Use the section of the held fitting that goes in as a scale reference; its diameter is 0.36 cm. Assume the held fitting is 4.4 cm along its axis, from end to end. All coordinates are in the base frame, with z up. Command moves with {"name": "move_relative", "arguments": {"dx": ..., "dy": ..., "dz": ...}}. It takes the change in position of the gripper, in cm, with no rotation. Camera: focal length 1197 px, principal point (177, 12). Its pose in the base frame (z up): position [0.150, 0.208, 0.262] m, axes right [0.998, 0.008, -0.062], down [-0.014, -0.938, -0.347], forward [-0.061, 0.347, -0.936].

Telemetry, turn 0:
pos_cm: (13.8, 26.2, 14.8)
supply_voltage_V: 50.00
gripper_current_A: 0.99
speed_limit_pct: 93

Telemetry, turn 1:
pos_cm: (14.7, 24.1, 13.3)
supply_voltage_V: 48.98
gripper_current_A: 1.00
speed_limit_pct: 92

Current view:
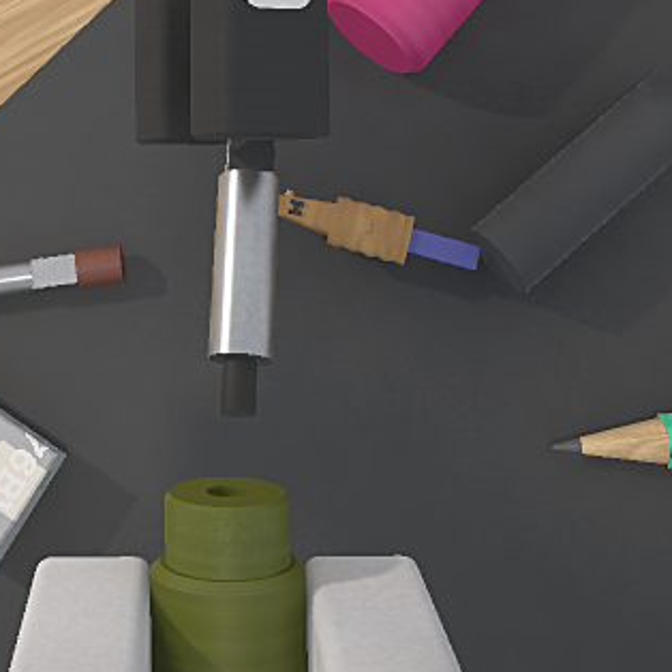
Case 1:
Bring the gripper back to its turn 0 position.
{"name": "move_relative", "arguments": {"dx": -0.9, "dy": 2.1, "dz": 1.5}}

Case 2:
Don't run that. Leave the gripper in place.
{"name": "move_relative", "arguments": {"dx": 0.0, "dy": 0.0, "dz": 0.0}}

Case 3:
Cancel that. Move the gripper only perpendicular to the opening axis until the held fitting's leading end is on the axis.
{"name": "move_relative", "arguments": {"dx": -0.1, "dy": 0.0, "dz": 0.0}}
